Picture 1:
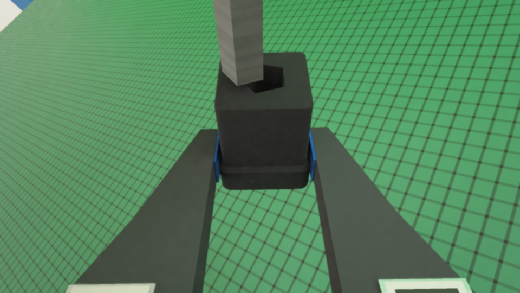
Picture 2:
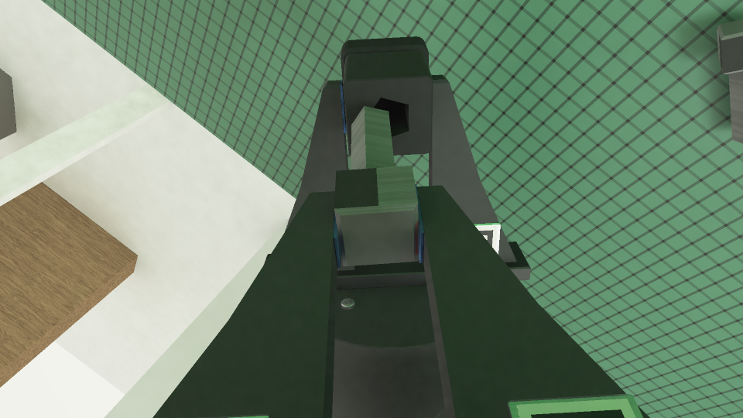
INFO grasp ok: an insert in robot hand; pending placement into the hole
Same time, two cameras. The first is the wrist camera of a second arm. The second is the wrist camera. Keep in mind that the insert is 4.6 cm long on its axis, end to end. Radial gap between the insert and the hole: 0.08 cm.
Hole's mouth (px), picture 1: [263, 77]
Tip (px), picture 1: [244, 70]
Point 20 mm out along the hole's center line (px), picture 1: [262, 3]
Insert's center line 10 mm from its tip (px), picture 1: [242, 38]
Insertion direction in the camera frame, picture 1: [0.01, 0.66, 0.75]
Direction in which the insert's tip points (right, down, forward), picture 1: [0.00, 0.59, 0.81]
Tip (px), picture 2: [372, 123]
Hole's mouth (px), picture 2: [389, 119]
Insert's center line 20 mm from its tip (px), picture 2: [374, 165]
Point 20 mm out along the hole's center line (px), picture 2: [392, 152]
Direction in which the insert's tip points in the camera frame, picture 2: [-0.04, -0.64, 0.77]
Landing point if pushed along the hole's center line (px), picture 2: [372, 120]
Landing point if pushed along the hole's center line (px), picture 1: [245, 77]
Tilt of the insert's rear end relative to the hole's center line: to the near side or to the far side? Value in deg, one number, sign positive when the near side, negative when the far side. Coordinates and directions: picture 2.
-5
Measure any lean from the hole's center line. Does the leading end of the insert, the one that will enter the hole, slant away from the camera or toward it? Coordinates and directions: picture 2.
toward
